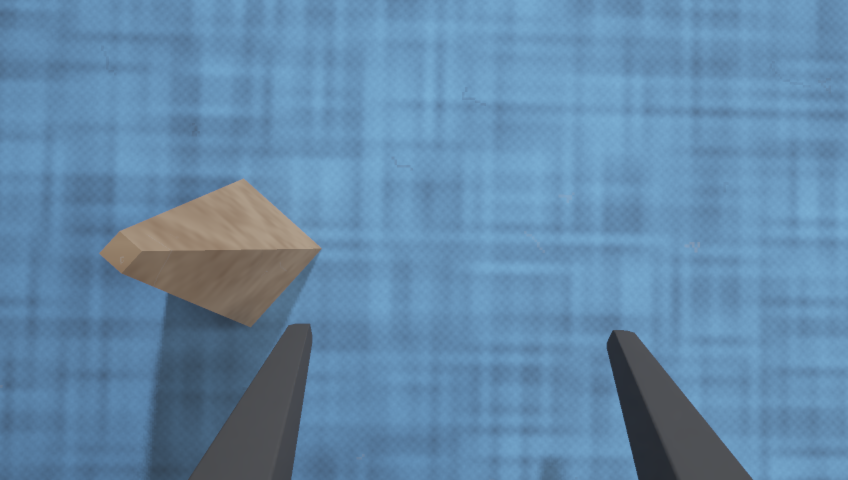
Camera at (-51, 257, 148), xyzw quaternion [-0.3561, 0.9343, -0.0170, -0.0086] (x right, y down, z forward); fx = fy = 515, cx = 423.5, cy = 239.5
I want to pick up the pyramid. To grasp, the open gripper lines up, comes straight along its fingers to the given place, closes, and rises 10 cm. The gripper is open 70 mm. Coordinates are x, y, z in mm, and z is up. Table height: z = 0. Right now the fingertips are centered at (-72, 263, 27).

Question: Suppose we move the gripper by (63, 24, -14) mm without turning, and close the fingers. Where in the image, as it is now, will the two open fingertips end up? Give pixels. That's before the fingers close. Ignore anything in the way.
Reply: (75, 231) and (349, 238)

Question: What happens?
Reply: It's held firmly, and lifts cleanly.

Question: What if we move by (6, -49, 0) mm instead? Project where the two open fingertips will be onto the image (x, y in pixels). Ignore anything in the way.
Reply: (432, 158) and (724, 166)
